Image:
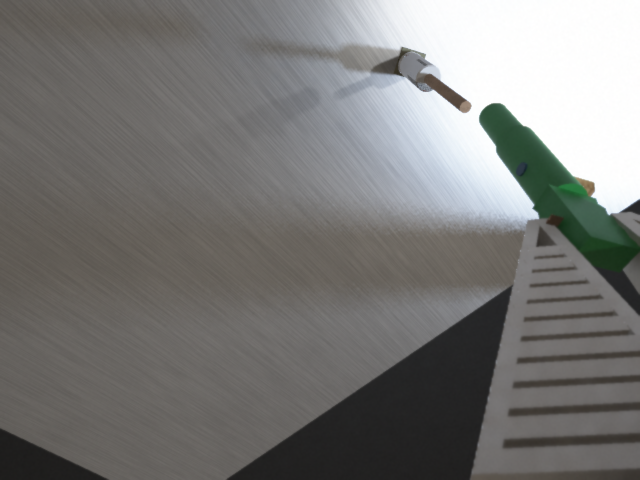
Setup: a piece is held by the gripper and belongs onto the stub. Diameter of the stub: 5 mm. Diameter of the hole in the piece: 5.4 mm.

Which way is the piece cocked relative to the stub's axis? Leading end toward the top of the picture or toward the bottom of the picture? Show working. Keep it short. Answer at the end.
Leading end at (492, 116)
50 mm back along its center line: (552, 189)
If it were straight, that would be at (578, 177)
The difference has a component of 12.3 px toward the bottom of the picture
At about 3.71 px/mm, that's 12.3 / 3.71 = 3.3 mm
Its tail end leans asin(3.3 / 50) = 4° that way, so its leading end points toward the top of the picture
Answer: up
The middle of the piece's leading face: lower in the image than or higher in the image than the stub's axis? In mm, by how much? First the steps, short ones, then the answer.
Leading end at (492, 116), stub at (465, 107)
Gap along the axis ≈ 24.6 mm
Pushed straight on, it lands at (465, 96)
Its miss has a component of 10.9 px toward the top of the picture
Scale that way ≈ 2.56 px/mm
Offset = 10.9 / 2.56 = 4.3 mm
Answer: 4.3 mm higher
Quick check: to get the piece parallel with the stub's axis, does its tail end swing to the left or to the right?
right
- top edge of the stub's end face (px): (466, 101)
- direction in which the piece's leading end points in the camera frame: [0.01, -0.61, 0.80]
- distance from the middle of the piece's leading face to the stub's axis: 4.3 mm
